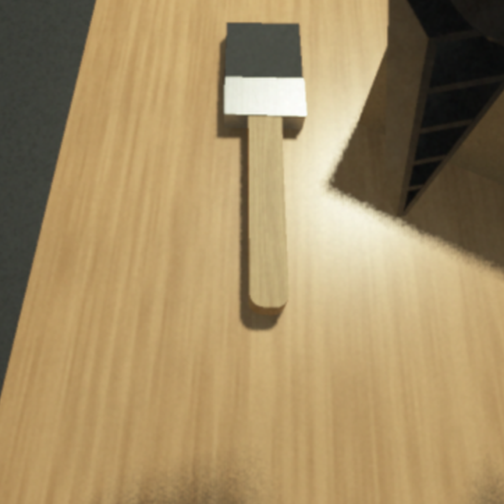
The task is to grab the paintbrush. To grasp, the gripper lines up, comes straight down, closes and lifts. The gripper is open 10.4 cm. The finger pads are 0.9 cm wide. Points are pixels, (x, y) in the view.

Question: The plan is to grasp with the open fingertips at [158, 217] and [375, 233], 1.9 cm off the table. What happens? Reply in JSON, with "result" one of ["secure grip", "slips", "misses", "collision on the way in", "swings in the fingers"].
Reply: {"result": "misses"}
